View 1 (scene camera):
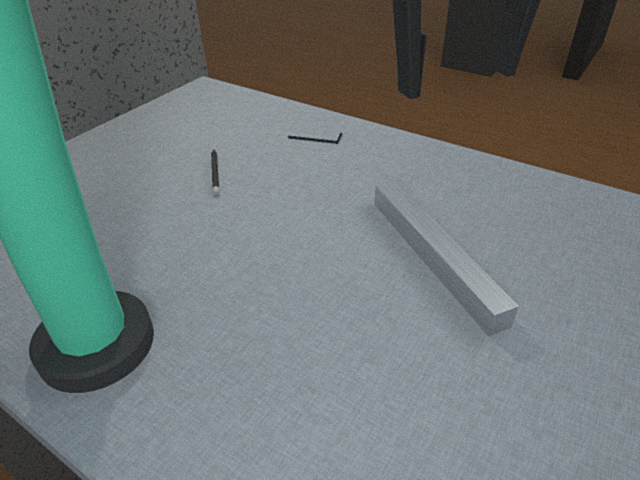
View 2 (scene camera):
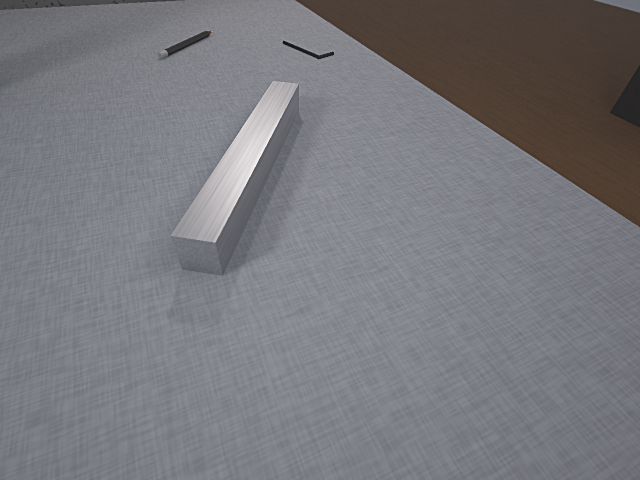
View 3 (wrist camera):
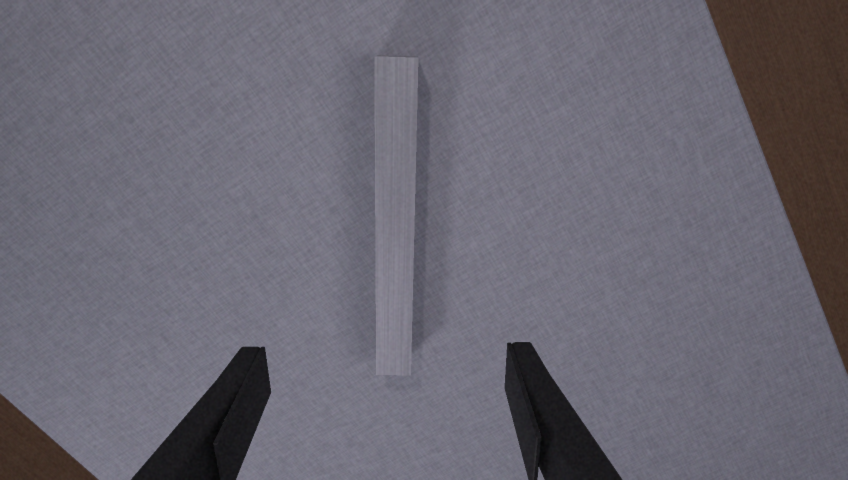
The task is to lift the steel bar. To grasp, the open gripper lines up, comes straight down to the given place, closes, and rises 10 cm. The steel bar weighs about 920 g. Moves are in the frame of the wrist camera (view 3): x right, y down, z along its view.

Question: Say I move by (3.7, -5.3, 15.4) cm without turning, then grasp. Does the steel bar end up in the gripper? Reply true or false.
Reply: false
